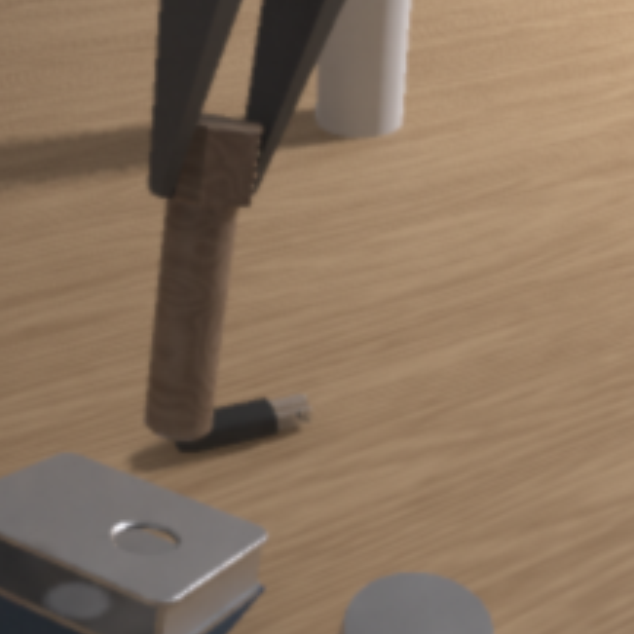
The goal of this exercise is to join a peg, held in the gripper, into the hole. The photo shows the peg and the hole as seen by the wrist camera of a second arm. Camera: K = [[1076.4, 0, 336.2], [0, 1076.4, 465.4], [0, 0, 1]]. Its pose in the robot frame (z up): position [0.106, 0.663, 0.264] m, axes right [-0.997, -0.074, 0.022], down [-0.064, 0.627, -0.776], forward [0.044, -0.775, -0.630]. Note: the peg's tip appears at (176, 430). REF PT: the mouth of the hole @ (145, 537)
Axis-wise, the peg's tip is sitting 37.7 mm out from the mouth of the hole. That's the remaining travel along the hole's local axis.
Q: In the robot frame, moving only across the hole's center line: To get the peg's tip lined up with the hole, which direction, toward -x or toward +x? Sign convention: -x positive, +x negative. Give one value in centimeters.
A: -0.6
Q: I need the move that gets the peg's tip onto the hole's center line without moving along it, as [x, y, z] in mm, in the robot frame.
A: [5.6, 1.1, 1.0]
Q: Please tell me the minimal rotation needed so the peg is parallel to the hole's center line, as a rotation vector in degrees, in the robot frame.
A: [0, 0, 0]
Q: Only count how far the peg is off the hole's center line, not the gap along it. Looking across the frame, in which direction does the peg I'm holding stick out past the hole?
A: To the right.
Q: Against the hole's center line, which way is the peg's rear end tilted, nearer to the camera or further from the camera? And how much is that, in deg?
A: 0°
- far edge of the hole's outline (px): (147, 522)
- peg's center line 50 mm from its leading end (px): (195, 269)
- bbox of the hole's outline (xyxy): [112, 522, 178, 553]
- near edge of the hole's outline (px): (143, 553)
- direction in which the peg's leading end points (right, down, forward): [-0.16, 0.90, 0.40]
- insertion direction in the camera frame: [-0.16, 0.90, 0.40]
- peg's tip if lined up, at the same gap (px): (157, 428)
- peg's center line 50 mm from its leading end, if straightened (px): (195, 269)
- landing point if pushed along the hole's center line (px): (164, 539)
